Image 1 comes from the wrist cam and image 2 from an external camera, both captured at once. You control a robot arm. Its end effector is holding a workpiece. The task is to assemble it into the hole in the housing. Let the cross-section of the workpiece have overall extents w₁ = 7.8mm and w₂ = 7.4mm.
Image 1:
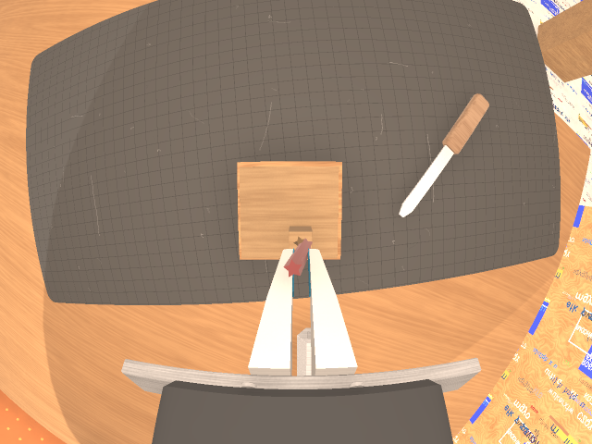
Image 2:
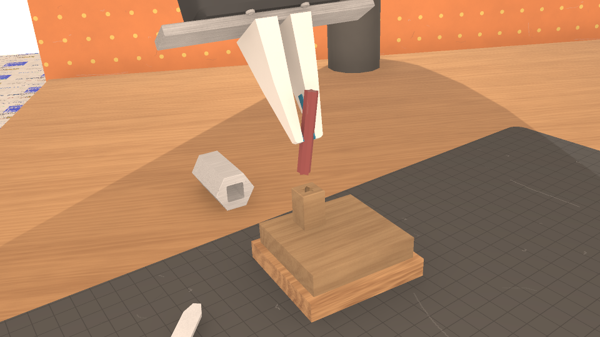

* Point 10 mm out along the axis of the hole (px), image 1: (300, 246)
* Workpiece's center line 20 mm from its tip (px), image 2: (306, 140)

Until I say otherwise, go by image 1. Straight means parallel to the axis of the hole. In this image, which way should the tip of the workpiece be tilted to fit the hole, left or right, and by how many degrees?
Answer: Left, 8 degrees

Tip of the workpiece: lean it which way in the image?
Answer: Left
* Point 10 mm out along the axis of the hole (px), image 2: (307, 173)
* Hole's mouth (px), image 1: (300, 243)
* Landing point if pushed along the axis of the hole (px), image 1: (305, 240)
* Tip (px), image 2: (303, 172)
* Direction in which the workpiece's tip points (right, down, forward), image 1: [0.14, -0.14, 0.98]
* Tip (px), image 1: (306, 244)
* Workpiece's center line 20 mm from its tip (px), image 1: (301, 252)
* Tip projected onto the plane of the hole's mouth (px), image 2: (304, 191)
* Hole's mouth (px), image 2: (307, 189)

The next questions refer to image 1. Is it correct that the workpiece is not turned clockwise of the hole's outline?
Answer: No

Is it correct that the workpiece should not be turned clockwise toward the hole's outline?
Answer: Yes

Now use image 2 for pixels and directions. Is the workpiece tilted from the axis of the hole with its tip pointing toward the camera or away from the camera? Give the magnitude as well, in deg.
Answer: 4 degrees toward

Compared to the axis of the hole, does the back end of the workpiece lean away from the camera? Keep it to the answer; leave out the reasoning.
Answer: Yes
